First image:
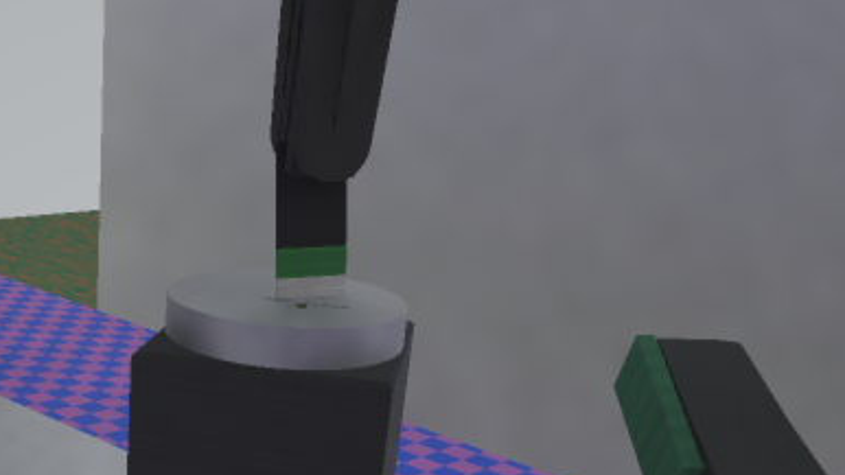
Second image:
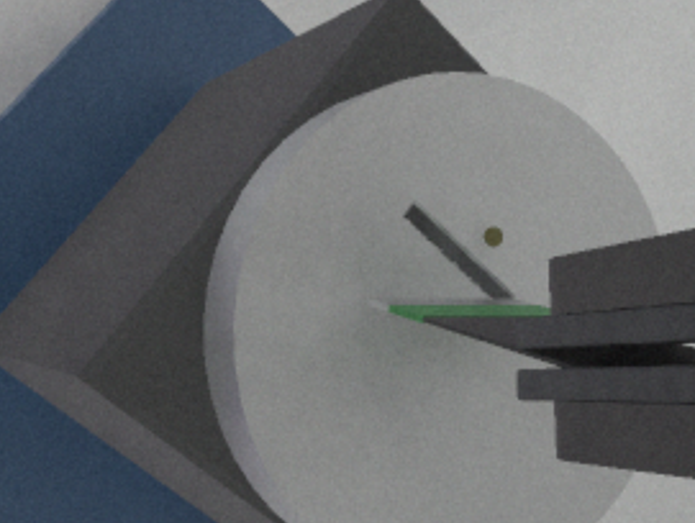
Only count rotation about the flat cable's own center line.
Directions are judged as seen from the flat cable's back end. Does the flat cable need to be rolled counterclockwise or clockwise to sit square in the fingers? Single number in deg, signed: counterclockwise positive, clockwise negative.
0.0
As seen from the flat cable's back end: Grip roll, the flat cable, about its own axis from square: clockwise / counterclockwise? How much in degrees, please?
0.0°
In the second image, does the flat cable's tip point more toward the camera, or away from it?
Away
